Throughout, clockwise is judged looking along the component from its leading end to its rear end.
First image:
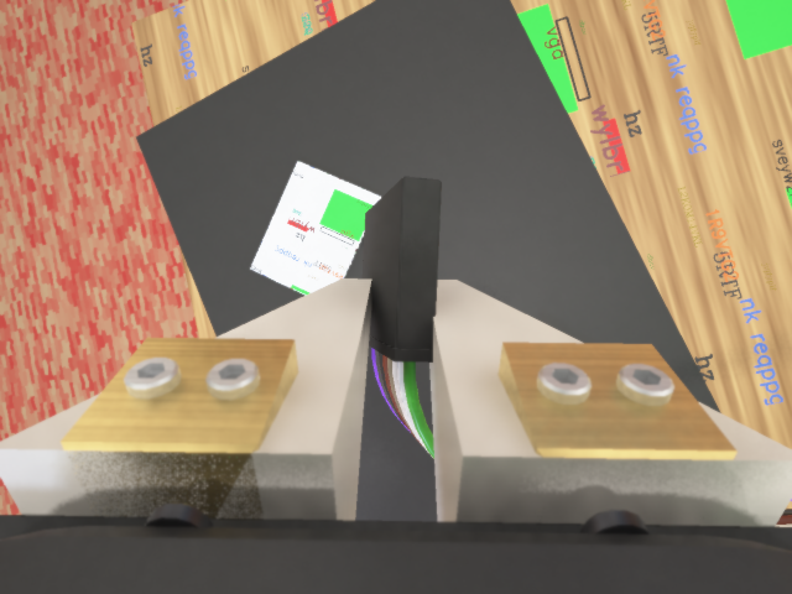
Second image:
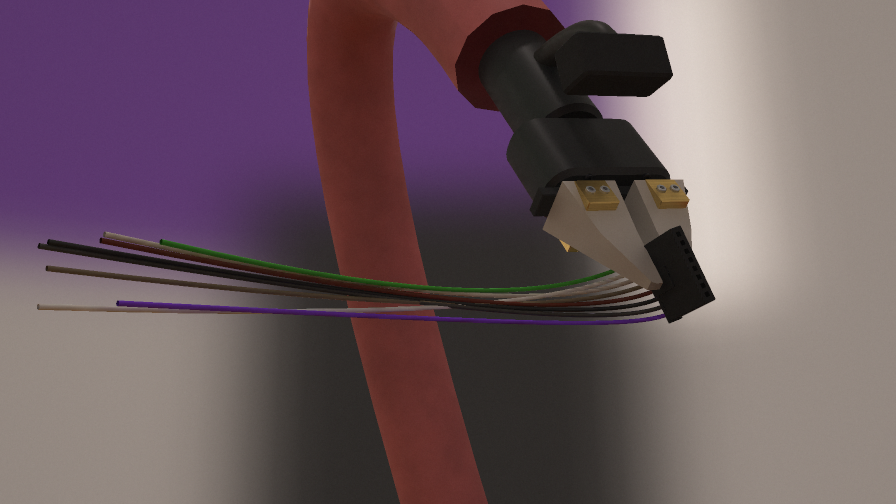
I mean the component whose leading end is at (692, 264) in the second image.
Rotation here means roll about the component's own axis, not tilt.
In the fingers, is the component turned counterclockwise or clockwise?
counterclockwise
